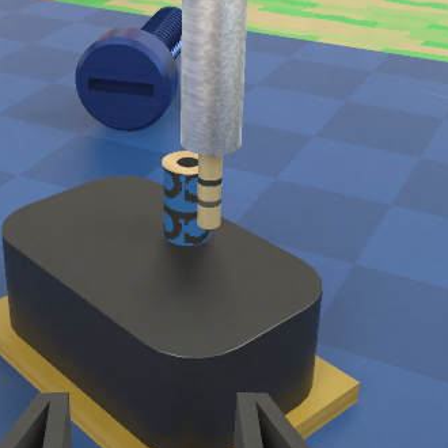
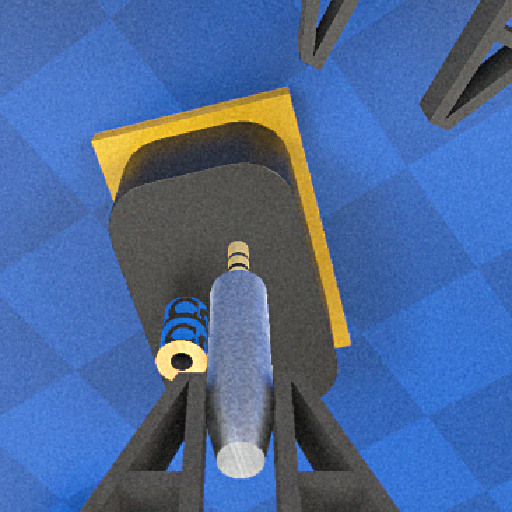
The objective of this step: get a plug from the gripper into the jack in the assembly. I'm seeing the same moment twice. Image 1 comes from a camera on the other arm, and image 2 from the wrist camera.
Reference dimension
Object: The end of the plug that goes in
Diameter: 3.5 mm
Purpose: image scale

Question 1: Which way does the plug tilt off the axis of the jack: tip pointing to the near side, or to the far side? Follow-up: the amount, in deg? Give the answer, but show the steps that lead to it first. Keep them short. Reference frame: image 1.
Tip at (208, 226)
30 mm back along its center line: (213, 34)
If it were straight, that would be at (214, 33)
The difference has a component of 0.8 px to the near side
At about 2.31 px/mm, that's 0.8 / 2.31 = 0.3 mm
Its rear end leans asin(0.3 / 30) = 1° that way, so its tip points to the far side
So: 1° to the far side
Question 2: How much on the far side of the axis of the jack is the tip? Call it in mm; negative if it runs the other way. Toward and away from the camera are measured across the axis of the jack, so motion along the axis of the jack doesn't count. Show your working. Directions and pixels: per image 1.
Image 1: tip at (208, 226), jack at (188, 162)
Image 2: tip at (238, 248), jack at (181, 361)
Let g be the gap along the axis, d the offset away from image 1's camera, and s the offset to the right in image 1
s ≈ 3.6 mm
In image 1 it looks -9.6 mm out along the axis: 0.9 g + 0.44 d - 0.01 s = -9.6
In image 2 it looks -19.5 mm out along the axis: 0.62 g + 0.72 d - 0.3 s = -19.5
Solving: g = 3.2 mm, d = -28.4 mm
So: -28.4
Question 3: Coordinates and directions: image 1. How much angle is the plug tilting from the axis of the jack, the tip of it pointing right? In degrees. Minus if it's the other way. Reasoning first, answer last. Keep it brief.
Tip at (208, 226)
30 mm back along its center line: (213, 34)
If it were straight, that would be at (214, 33)
The difference has a component of 0.6 px left
At about 7.45 px/mm, that's 0.6 / 7.45 = 0.1 mm
Its rear end leans asin(0.1 / 30) = 0° that way
So: 0
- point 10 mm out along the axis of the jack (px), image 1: (189, 111)
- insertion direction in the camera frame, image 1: [0.00, 0.89, 0.46]
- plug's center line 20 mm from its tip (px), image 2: (239, 316)
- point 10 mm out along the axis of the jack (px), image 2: (178, 397)
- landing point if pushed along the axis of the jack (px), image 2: (238, 238)
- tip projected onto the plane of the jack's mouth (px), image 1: (208, 244)
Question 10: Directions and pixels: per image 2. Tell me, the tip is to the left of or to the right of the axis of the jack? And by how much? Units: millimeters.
8.8 mm right
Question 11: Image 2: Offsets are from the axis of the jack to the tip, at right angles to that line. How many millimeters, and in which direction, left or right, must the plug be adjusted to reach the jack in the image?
8.8 mm, left
